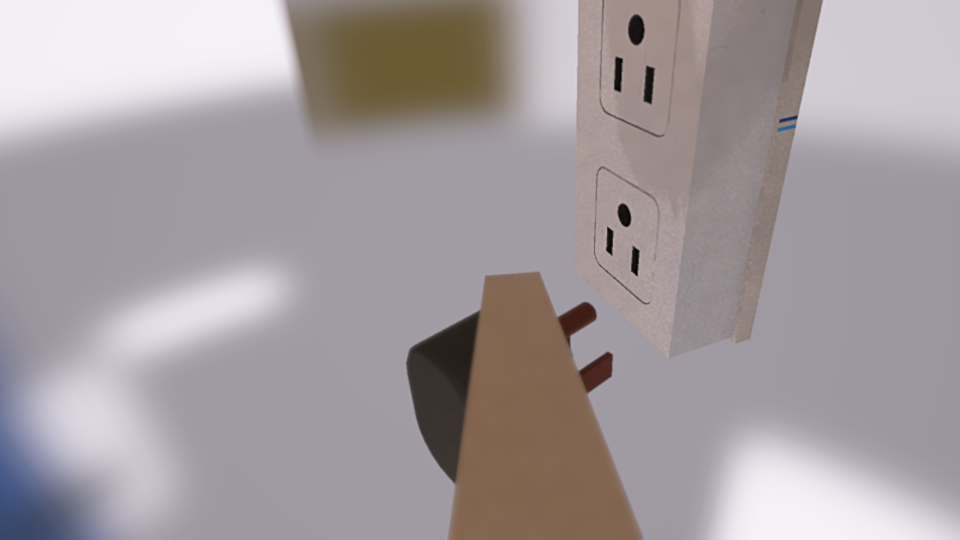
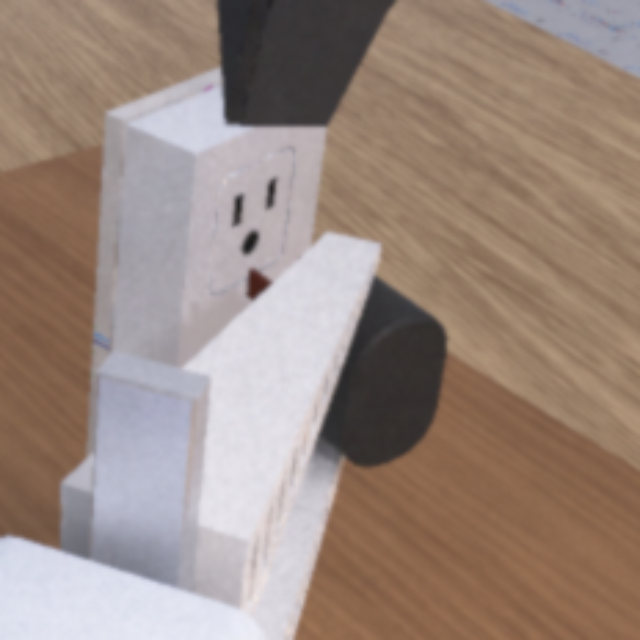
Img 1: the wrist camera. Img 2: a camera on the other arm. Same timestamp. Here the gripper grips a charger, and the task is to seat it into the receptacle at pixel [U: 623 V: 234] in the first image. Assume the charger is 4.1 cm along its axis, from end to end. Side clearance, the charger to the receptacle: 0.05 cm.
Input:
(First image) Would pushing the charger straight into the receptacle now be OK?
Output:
Not yet. Swing the charger's tail end 11° toward the top of the picture and 13° away from the viewer, pivoting on its tip. Move the charger 21 mm toward the top of the picture and 21 mm away from the viewer. Then guide it straight in.
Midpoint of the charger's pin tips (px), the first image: [589, 332]
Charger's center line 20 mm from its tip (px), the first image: [523, 374]
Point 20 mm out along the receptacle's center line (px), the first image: [557, 251]
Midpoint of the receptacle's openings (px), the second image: [252, 221]
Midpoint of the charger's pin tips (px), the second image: [271, 295]
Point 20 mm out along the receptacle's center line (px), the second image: [322, 252]
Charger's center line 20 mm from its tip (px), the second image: [330, 342]
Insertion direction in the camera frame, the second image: [-0.71, -0.34, 0.62]
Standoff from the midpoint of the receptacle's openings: 27 mm
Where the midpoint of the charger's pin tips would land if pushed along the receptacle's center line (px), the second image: [173, 247]
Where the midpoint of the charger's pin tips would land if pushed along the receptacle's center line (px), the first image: [691, 300]
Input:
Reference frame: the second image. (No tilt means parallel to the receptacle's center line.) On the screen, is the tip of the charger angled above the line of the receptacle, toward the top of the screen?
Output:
Yes
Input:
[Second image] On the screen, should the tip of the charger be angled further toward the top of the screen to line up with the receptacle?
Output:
No
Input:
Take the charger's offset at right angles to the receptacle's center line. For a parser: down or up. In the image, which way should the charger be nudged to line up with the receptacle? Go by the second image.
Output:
up
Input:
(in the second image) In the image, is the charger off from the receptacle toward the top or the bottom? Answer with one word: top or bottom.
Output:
bottom
